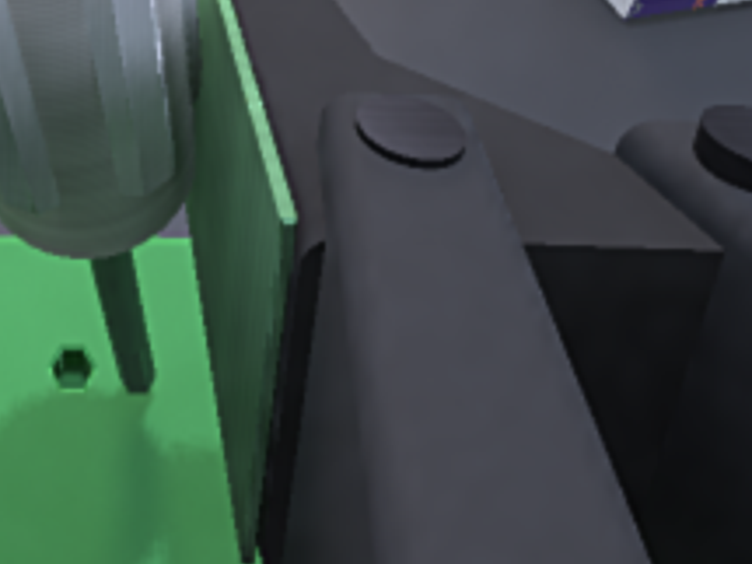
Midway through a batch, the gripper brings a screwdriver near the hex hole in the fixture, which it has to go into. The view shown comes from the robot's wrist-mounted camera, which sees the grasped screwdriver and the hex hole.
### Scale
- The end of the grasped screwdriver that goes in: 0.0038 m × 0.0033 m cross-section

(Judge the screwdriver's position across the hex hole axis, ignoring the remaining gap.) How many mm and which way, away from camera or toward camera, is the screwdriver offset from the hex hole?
2.1 mm toward the camera.
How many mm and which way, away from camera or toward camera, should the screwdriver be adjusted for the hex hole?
2.1 mm away from the camera.
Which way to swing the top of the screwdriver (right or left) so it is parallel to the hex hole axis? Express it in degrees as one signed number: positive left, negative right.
-5
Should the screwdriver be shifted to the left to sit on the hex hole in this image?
Yes
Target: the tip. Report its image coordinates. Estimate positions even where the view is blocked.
(137, 378)
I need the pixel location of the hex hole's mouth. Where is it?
(72, 367)
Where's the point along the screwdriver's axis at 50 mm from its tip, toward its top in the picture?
(70, 75)
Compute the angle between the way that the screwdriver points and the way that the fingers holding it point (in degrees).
72 degrees
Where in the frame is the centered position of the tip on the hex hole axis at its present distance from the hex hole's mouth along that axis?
(71, 357)
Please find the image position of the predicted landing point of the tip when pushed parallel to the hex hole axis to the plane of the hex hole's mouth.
(137, 388)
